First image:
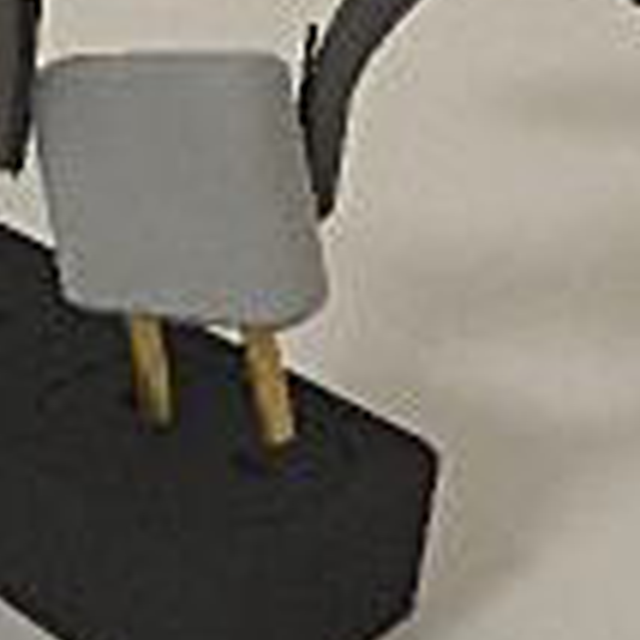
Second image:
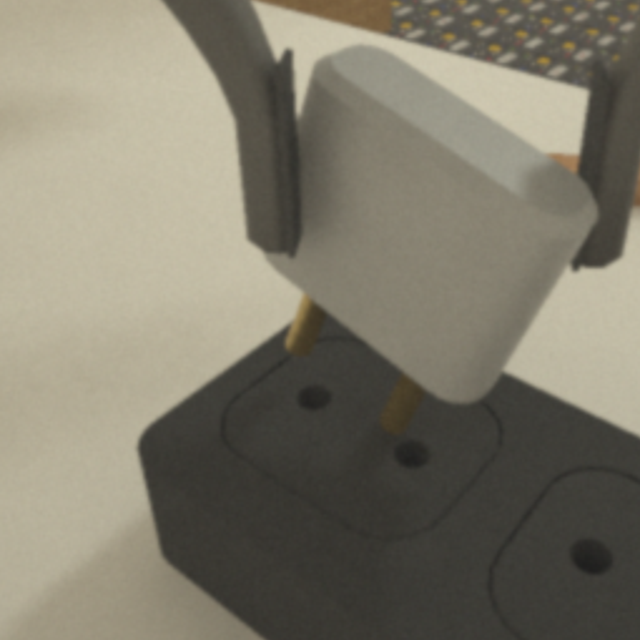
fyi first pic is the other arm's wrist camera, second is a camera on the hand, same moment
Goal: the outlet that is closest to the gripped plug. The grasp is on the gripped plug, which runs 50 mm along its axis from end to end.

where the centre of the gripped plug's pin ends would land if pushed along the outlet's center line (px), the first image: (213, 453)
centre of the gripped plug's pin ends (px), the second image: (344, 385)
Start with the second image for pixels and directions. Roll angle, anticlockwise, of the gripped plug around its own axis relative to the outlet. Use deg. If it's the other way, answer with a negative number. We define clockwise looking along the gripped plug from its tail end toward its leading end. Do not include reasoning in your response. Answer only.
3
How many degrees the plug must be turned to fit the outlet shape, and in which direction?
3° clockwise
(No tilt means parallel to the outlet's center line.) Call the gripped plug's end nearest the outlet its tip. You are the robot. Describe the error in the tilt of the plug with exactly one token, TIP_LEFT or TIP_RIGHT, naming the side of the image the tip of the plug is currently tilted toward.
TIP_LEFT
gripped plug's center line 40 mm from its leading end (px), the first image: (161, 135)
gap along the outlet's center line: 3.7 mm
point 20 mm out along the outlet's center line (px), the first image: (211, 297)
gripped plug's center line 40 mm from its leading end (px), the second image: (430, 187)
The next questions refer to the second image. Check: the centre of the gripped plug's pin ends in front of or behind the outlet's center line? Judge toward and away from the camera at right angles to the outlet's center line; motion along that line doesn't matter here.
behind
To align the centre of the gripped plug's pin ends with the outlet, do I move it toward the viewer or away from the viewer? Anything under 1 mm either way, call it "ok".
toward
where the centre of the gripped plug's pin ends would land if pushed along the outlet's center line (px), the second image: (345, 402)
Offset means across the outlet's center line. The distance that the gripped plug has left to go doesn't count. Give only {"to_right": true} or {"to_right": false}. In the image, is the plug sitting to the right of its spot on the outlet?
{"to_right": false}
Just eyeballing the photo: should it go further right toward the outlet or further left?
It should go further right.
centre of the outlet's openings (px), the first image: (193, 431)
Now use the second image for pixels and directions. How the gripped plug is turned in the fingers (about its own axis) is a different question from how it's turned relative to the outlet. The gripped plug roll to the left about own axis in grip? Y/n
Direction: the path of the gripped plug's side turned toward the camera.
yes
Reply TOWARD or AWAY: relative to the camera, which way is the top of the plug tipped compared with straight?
TOWARD
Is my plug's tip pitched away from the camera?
Yes.
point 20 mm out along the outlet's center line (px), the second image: (359, 321)
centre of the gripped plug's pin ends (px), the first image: (217, 429)
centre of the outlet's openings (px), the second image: (361, 424)
